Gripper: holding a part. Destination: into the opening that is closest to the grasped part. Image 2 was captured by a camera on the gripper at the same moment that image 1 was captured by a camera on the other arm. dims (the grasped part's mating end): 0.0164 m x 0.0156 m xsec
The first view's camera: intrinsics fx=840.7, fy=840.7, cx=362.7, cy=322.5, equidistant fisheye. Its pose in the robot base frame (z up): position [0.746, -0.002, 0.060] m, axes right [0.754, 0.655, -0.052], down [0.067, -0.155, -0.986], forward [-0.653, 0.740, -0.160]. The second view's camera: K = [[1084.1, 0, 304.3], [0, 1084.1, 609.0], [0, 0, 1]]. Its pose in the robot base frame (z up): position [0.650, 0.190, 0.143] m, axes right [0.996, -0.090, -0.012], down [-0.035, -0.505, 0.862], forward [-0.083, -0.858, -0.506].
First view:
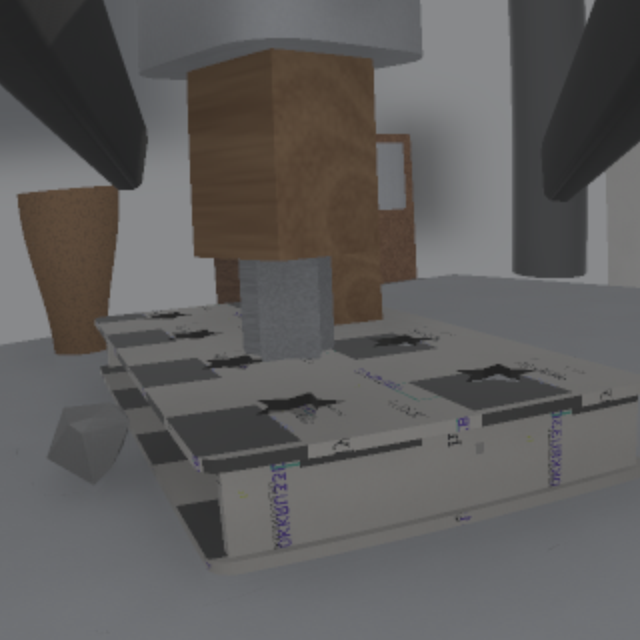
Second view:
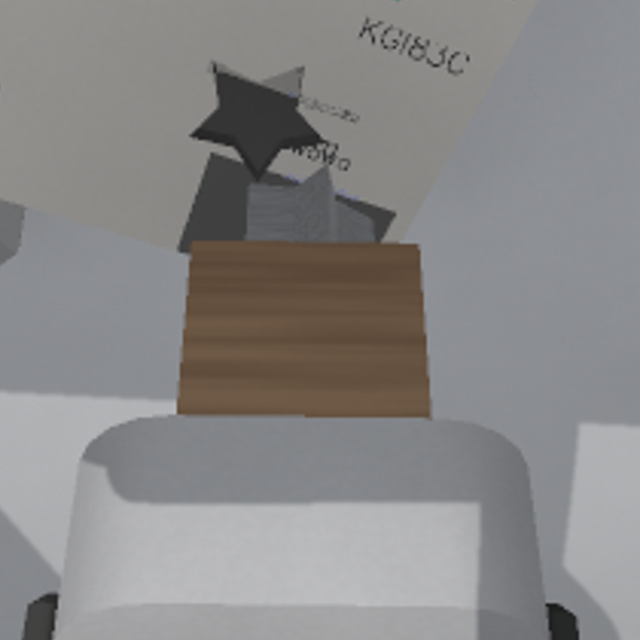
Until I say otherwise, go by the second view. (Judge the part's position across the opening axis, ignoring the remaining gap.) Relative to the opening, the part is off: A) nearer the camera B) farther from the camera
B
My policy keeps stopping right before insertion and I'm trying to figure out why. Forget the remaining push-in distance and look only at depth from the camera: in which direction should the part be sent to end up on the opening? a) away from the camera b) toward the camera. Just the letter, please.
b
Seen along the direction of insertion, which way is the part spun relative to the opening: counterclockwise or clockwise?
It's spun counterclockwise.
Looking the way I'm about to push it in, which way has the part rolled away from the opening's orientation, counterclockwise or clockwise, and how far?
Counterclockwise, 20°.
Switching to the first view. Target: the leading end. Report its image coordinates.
[289, 353]
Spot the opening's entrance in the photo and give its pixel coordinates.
[296, 404]
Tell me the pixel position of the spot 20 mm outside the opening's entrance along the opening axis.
[289, 299]
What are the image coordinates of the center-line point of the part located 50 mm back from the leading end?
[277, 67]
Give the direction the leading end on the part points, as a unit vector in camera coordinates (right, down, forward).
[0.04, 0.99, 0.15]
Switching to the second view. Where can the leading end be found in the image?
[305, 216]
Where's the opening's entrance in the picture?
[257, 120]
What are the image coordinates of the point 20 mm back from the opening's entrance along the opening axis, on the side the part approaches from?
[252, 227]
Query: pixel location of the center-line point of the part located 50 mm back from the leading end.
[302, 542]
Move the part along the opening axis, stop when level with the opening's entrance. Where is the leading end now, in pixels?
[306, 157]
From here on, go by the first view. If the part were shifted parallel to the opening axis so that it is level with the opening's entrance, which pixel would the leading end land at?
[294, 416]
